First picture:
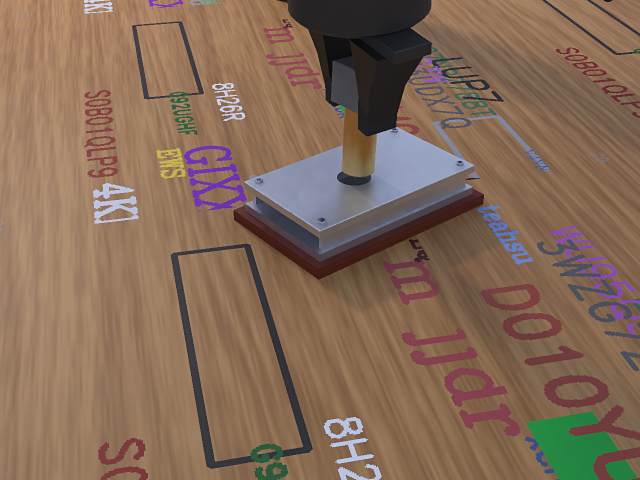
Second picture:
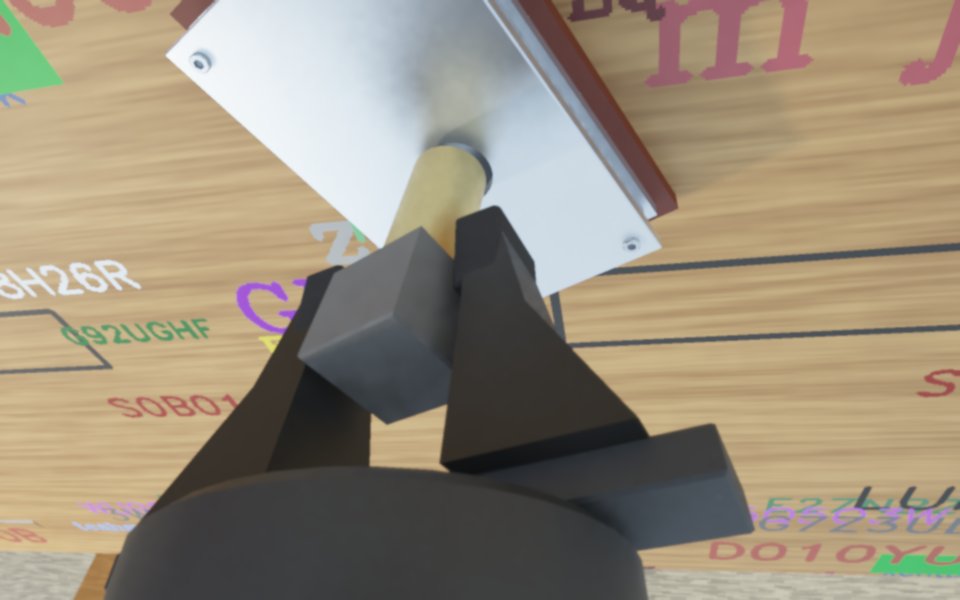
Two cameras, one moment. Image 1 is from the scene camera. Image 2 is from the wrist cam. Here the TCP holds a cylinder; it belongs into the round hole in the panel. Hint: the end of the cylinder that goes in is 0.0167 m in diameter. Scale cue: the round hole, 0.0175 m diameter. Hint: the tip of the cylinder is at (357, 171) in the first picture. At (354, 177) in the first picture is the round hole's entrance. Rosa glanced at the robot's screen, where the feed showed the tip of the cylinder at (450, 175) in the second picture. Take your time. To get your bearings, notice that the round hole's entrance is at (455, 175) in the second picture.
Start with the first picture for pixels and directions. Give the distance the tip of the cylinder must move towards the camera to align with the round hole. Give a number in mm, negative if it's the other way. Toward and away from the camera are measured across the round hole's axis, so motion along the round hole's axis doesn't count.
1
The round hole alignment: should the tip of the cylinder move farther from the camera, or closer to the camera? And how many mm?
Closer, 1 mm
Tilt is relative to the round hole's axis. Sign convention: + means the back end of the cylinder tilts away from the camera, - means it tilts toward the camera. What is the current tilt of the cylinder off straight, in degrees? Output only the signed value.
+2
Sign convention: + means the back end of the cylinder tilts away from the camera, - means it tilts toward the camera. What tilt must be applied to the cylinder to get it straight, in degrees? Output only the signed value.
-2
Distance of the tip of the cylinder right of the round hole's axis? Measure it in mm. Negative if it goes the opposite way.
2
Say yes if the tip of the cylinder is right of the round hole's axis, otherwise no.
Yes
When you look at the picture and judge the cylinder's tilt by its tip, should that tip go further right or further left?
The tip should go further right.
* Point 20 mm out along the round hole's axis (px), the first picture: (354, 141)
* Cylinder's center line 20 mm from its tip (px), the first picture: (360, 135)
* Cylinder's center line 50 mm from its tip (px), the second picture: (400, 340)
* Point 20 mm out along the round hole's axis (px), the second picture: (443, 232)
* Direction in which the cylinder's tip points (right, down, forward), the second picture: [0.14, -0.70, 0.70]
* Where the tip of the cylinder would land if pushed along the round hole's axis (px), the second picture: (451, 168)
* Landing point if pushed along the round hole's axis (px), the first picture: (357, 176)
